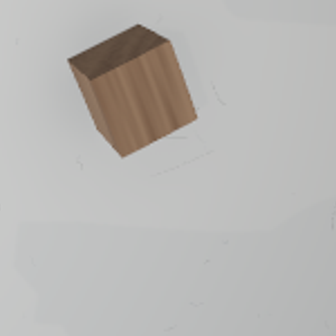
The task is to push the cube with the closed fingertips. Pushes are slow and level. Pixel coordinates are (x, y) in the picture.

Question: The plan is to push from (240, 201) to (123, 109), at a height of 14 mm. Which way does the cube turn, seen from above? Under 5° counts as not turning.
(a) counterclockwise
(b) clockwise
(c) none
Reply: b
